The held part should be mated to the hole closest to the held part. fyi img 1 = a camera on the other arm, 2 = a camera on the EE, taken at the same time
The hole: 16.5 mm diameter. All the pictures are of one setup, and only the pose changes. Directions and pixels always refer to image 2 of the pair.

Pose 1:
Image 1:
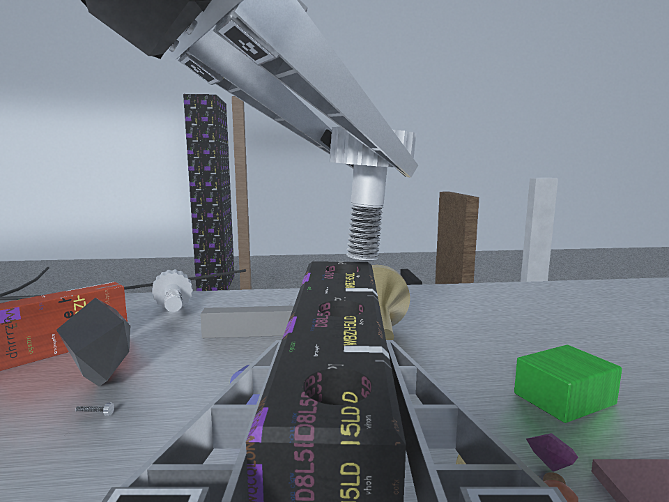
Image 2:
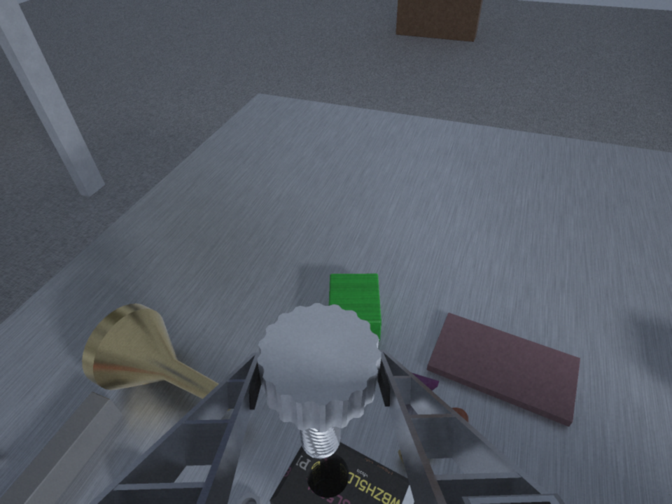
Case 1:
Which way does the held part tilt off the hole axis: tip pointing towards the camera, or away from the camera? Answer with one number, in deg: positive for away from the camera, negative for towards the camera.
-4
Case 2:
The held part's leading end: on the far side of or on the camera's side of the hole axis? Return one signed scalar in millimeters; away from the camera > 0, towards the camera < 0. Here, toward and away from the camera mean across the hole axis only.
12.1
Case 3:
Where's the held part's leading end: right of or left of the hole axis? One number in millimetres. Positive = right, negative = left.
-2.0
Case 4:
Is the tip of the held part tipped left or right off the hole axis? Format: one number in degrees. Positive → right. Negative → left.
-2
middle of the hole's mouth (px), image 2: [327, 474]
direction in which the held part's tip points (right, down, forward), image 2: [-0.02, 0.76, 0.65]

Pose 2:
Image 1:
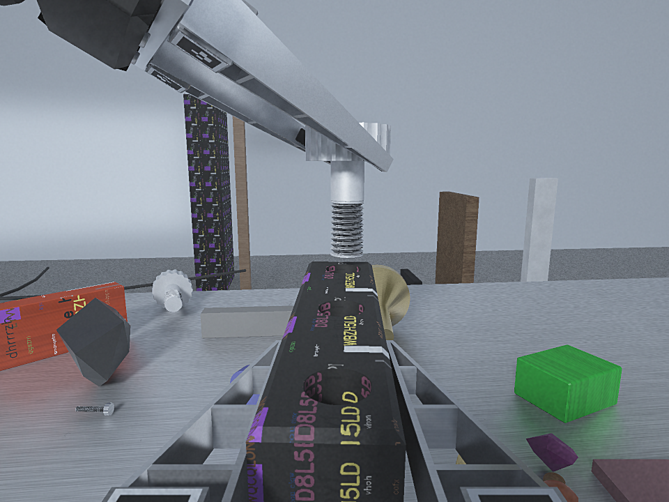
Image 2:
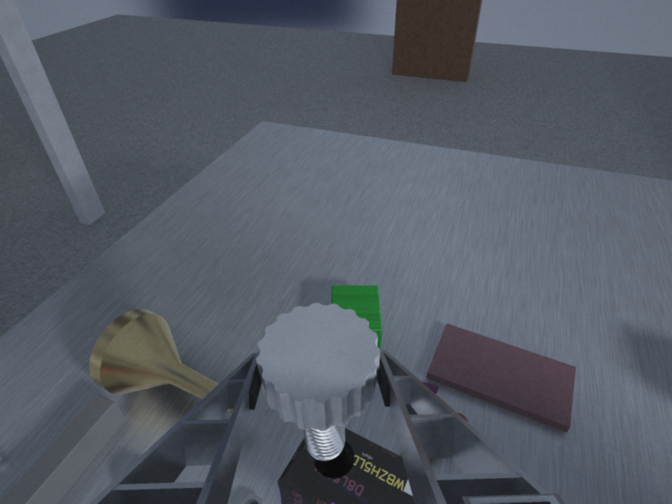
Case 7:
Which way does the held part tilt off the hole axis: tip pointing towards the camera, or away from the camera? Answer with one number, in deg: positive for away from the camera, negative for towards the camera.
-1
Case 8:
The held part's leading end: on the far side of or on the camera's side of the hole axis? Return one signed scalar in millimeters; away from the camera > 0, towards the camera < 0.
3.6
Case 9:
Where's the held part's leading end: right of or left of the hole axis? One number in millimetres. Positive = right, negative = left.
-3.5
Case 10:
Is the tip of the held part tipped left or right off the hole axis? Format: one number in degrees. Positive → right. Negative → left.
2
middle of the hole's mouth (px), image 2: [333, 457]
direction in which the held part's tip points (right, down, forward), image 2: [0.02, 0.77, 0.64]

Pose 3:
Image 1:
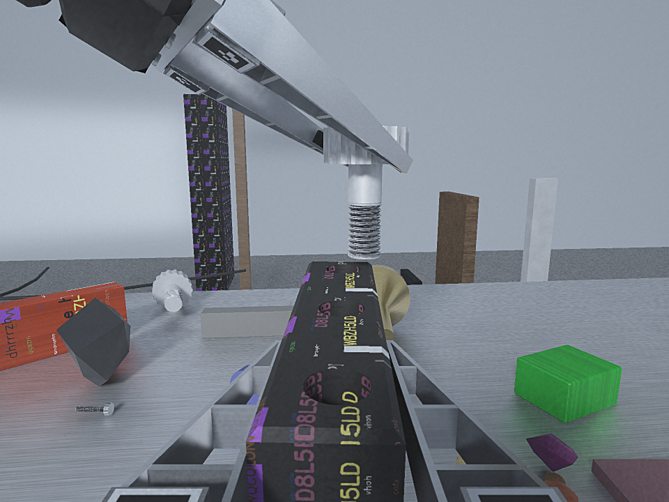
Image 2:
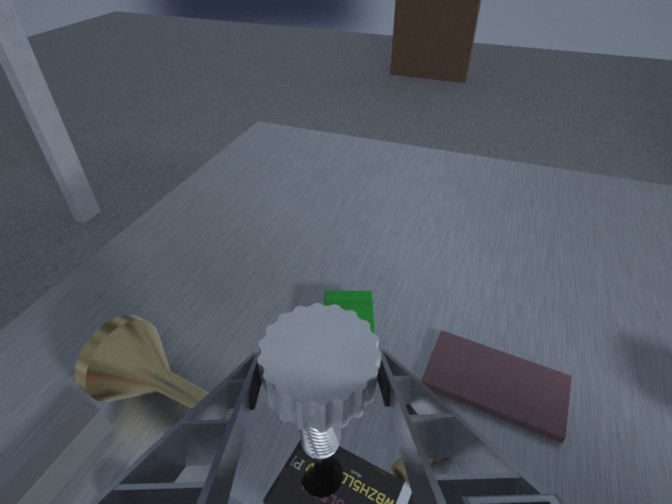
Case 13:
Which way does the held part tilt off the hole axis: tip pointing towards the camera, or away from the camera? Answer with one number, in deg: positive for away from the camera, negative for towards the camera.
0
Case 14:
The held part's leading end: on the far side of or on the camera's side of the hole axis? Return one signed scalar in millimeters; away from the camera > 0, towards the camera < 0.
11.5
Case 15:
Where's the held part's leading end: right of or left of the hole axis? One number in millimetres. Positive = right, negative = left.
-0.4
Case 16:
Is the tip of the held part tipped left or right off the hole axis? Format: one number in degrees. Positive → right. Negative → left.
0
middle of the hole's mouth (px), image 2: [321, 474]
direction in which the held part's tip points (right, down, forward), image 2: [-0.02, 0.76, 0.65]

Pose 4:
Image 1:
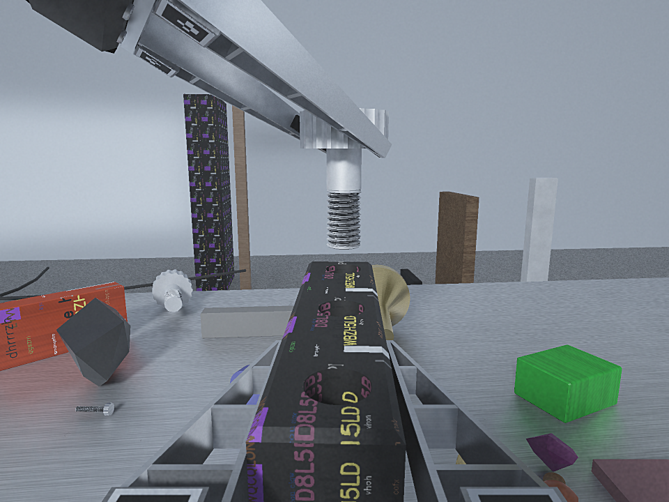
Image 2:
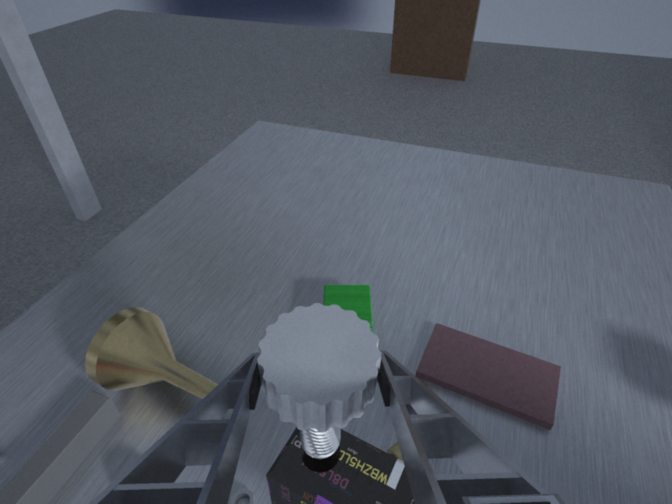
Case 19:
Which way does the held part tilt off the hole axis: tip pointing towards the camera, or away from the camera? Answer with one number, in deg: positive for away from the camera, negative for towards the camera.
0
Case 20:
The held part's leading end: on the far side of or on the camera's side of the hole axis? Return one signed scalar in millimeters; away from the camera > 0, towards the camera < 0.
0.0
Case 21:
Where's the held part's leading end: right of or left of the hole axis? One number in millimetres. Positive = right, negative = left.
0.0
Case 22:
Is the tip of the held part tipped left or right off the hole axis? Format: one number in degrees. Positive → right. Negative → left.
0
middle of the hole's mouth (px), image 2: [320, 452]
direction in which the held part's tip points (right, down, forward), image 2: [-0.02, 0.76, 0.65]
